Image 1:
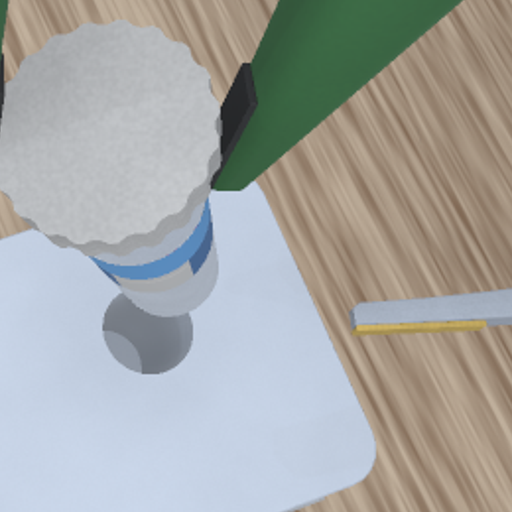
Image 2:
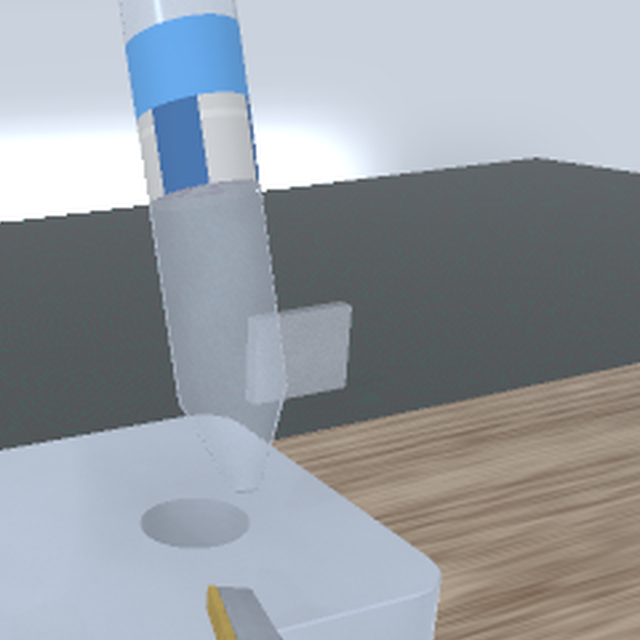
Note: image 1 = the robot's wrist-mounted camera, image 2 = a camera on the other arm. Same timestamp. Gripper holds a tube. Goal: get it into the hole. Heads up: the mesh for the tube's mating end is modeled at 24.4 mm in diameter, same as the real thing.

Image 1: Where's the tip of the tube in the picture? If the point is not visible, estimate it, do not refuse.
x=174, y=281
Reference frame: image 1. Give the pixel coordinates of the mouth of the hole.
x=148, y=329
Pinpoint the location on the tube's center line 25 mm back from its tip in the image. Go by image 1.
x=167, y=266
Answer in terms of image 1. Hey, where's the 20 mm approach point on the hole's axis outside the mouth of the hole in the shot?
x=167, y=312
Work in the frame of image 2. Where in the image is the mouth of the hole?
x=194, y=522
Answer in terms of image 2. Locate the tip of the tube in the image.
x=246, y=491
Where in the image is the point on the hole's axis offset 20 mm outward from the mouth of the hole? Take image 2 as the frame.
x=194, y=443
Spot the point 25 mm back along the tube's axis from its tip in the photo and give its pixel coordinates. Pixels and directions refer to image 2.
x=230, y=380
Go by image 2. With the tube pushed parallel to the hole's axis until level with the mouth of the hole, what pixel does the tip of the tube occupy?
x=245, y=530
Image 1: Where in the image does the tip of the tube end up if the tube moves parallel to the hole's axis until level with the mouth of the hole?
x=164, y=291
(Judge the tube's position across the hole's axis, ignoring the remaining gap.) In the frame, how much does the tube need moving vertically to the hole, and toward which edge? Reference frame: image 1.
11.2 mm, toward the bottom edge
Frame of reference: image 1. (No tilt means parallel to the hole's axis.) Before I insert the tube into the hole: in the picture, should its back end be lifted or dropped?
Lifted
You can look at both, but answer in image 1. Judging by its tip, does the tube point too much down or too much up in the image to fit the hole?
up
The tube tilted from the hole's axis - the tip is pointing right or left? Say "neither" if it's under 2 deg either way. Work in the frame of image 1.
Right
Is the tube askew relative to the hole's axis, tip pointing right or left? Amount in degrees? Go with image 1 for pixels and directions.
21 deg right
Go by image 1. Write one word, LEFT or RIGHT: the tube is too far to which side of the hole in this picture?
RIGHT
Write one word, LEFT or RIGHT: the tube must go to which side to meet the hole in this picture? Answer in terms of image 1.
LEFT
